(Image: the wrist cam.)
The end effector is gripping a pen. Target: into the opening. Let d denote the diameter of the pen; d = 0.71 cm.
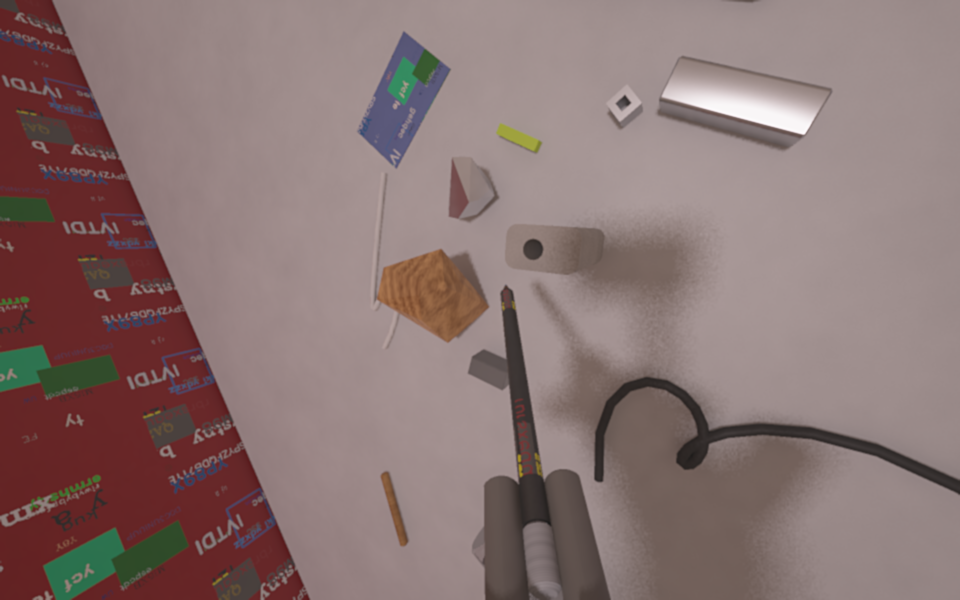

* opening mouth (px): [533, 249]
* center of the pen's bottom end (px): [505, 284]
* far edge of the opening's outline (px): [523, 251]
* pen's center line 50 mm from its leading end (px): [512, 340]
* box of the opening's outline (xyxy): [522, 238, 543, 260]
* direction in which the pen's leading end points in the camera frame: [0.00, -0.51, 0.86]
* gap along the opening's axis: 2.1 mm
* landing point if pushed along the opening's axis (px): [507, 284]
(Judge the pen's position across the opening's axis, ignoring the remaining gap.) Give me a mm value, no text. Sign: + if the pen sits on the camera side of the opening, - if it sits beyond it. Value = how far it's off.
-18.7
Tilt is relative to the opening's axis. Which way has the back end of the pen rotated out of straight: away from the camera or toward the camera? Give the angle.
Toward the camera, 21°
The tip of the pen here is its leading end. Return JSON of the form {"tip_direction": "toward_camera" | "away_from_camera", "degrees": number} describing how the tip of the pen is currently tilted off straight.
{"tip_direction": "away_from_camera", "degrees": 21}
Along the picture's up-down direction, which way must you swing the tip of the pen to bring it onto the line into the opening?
Downward
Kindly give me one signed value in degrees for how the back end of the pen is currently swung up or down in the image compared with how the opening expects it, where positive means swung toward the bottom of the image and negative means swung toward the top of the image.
+26°
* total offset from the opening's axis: 24.0 mm
